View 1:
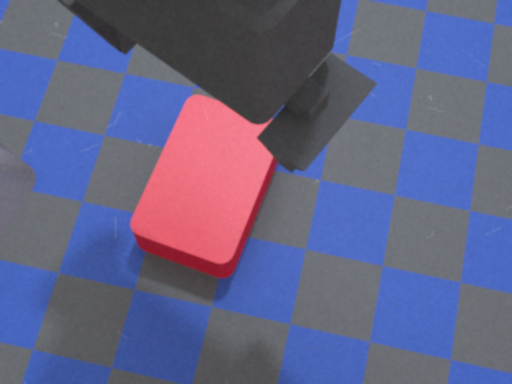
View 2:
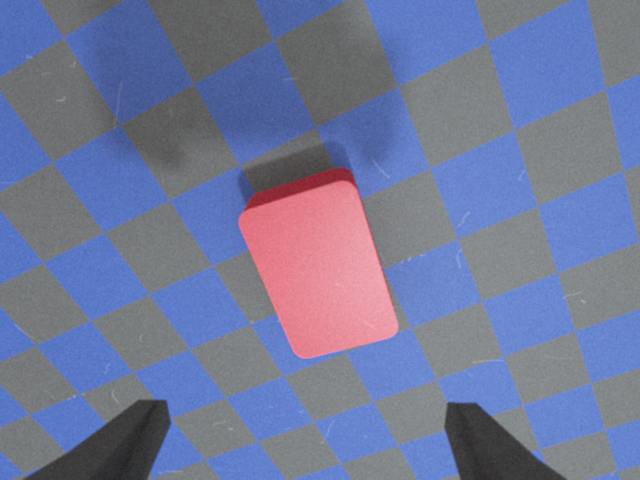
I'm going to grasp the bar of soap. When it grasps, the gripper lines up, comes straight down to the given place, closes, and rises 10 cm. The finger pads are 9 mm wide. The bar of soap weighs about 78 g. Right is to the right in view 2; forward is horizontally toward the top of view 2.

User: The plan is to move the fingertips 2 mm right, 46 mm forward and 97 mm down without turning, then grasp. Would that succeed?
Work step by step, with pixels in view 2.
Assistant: Open fingertips: (234, 168) and (407, 168)
Their height above the table: 4 mm
Way in: clear.
The fingers overlap it by 19 mm from their tips.
They meet a corner or a slope.
That's too steep for friction to hold.
Answer: No

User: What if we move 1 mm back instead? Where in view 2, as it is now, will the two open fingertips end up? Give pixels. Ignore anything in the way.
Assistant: (170, 413) and (444, 416)

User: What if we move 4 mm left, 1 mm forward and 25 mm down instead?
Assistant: (182, 351) and (413, 352)

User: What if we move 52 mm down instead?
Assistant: (215, 310) and (412, 311)

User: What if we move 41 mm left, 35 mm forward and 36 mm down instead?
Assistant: (68, 245) and (302, 245)

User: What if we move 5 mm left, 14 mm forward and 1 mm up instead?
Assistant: (142, 372) and (432, 374)

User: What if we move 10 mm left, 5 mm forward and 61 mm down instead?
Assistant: (195, 286) and (383, 286)
